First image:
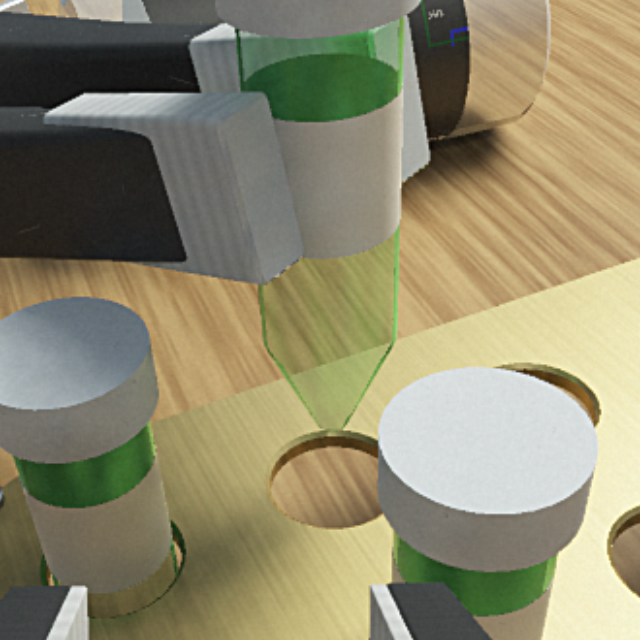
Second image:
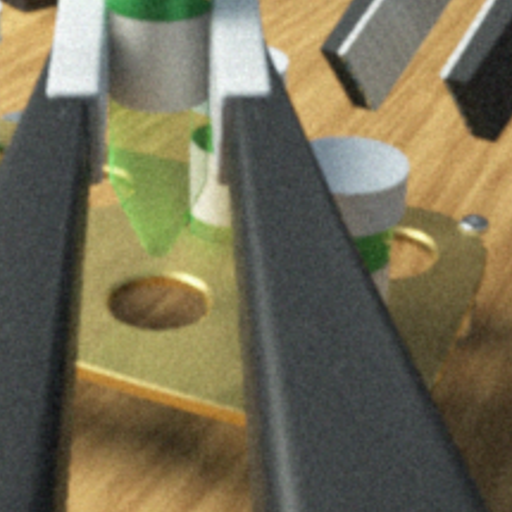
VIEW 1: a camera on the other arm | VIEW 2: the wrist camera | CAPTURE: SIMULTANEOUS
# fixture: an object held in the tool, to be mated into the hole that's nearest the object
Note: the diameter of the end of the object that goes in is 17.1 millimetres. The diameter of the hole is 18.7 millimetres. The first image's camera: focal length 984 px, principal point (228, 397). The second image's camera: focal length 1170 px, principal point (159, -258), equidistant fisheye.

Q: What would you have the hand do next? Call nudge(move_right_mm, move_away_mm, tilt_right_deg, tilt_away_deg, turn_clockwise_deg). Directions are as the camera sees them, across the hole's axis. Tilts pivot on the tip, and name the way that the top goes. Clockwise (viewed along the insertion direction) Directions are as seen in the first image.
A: nudge(0.0, 0.0, 0, 0, 0)
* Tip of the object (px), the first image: (332, 421)
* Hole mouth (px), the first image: (333, 476)
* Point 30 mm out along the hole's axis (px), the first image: (328, 308)
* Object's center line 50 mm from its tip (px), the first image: (320, 69)
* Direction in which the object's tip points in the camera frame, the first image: [0.09, 0.75, 0.65]
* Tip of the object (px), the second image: (158, 251)
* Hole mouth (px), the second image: (158, 299)
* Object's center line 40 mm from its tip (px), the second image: (159, 49)
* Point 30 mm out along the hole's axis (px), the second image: (158, 159)
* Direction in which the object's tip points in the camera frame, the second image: [0.00, 0.99, 0.12]
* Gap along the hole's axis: 11.0 mm
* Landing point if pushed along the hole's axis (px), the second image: (158, 299)
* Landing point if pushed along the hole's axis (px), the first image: (333, 476)
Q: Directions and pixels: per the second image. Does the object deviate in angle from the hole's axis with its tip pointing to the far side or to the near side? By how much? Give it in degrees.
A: 0.0 degrees
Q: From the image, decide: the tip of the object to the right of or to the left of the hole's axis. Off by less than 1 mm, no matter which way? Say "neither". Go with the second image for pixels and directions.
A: neither
